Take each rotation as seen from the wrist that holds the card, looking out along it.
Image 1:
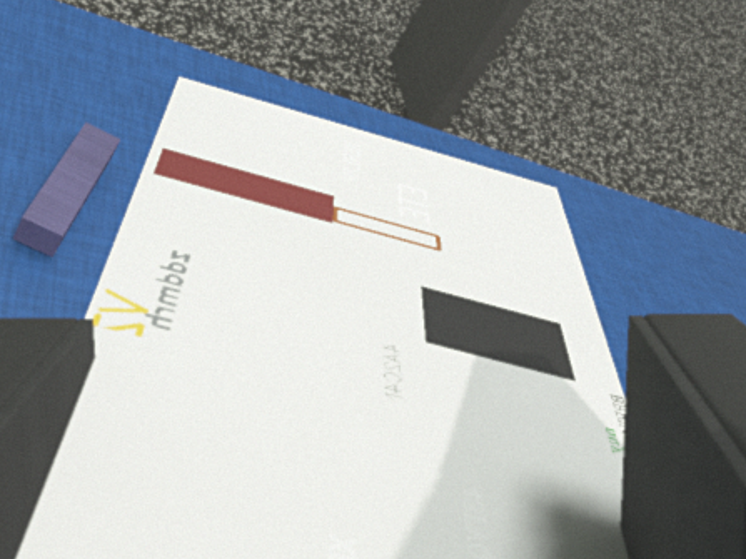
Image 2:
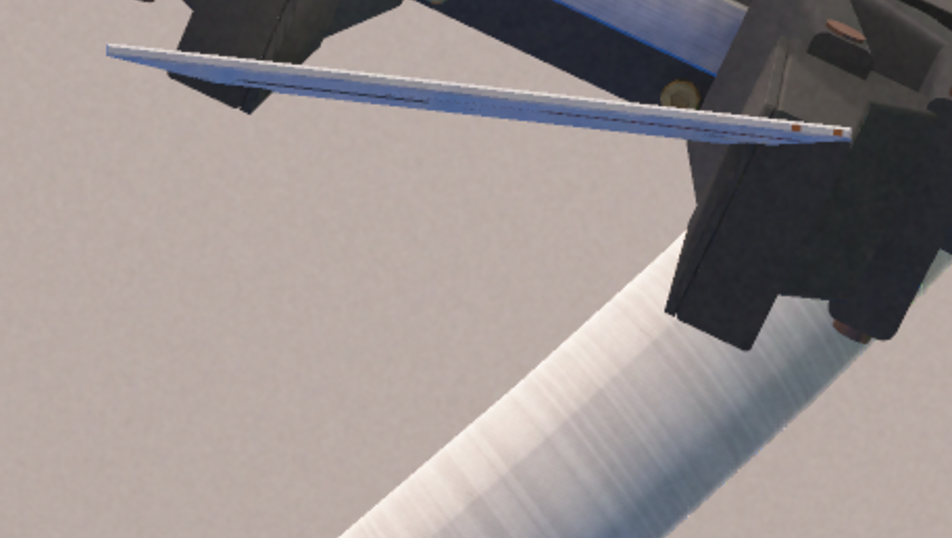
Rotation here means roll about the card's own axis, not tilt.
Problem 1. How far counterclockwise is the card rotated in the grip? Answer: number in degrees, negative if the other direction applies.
-19
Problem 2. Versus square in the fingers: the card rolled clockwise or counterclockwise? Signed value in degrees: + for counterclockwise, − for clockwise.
-19
